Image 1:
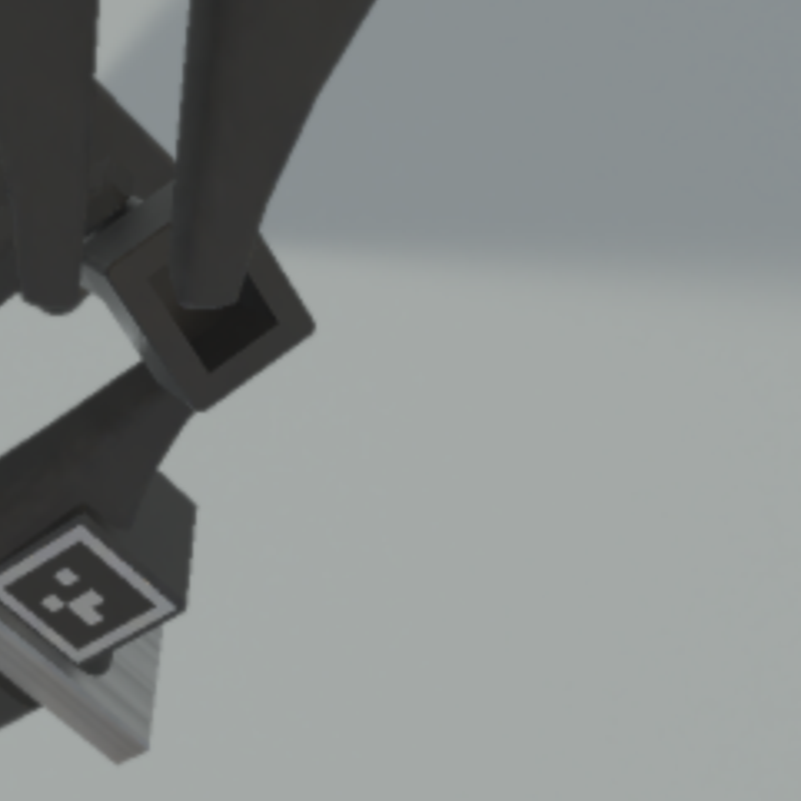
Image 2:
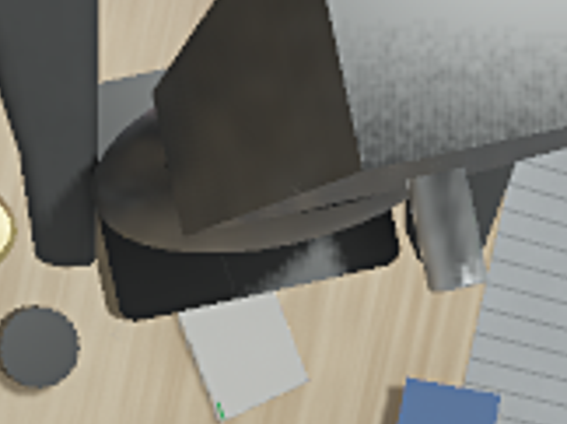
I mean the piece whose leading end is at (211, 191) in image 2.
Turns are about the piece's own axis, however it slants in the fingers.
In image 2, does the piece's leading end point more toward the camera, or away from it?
away
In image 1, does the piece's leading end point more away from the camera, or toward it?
toward
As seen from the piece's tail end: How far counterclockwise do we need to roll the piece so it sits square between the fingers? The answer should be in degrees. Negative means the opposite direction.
-12
